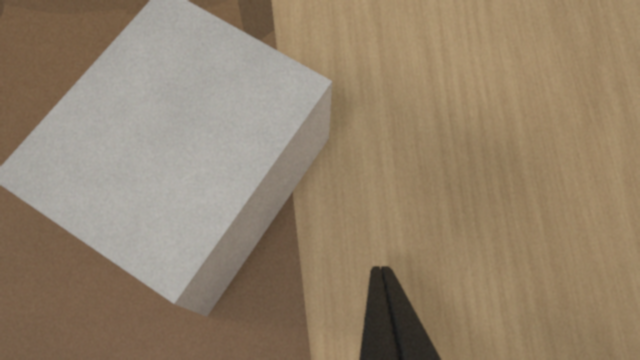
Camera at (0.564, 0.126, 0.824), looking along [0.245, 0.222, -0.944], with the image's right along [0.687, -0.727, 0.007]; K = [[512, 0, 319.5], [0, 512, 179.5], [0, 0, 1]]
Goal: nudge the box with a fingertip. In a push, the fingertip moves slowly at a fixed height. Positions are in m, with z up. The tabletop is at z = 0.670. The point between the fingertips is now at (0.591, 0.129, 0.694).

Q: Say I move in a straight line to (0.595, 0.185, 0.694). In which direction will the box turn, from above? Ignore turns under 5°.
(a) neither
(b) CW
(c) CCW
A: c

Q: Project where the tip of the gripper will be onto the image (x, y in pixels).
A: (240, 122)
